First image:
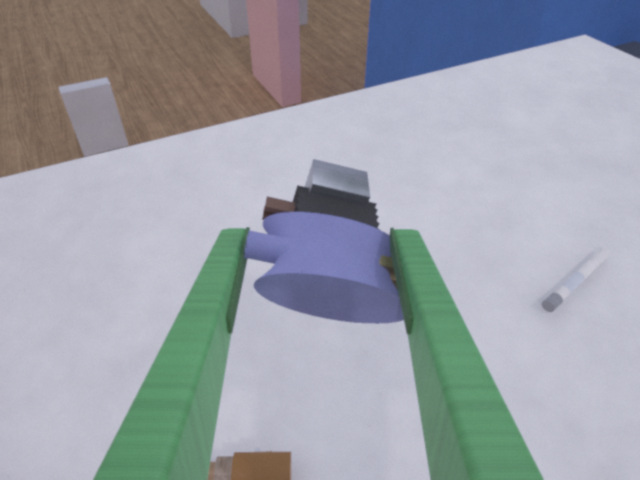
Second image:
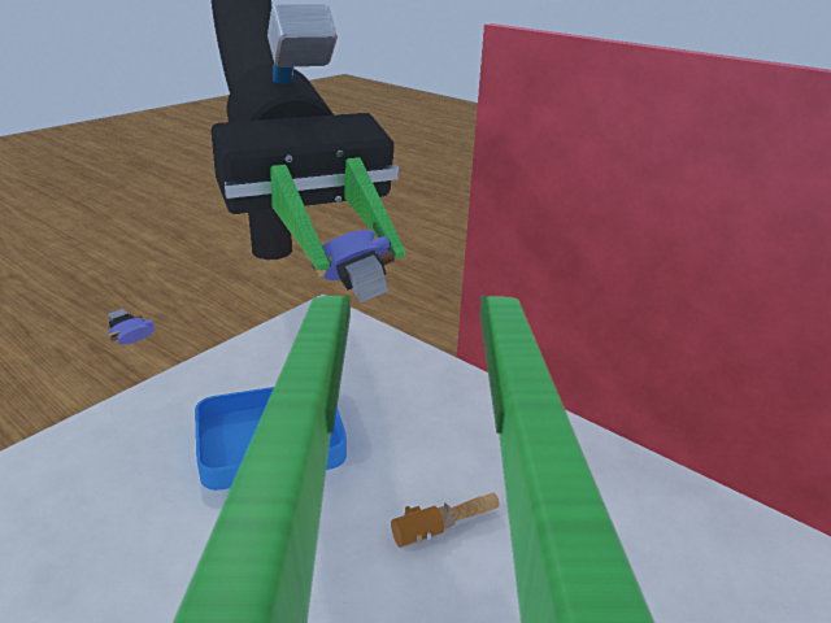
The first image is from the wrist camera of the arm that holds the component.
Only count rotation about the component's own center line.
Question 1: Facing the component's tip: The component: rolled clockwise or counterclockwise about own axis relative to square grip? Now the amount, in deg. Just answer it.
counterclockwise, 15°
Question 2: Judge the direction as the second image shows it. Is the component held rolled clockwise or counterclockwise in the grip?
counterclockwise
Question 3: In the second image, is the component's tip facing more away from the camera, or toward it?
toward
